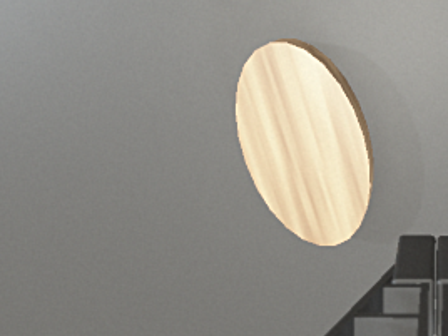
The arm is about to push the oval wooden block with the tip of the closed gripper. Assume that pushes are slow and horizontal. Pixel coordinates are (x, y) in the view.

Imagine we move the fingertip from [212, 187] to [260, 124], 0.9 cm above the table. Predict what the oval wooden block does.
It slides, and turns clockwise by about 25° (seen from above).

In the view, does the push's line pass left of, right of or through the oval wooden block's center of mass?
Left of it

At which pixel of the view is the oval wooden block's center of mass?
[308, 144]
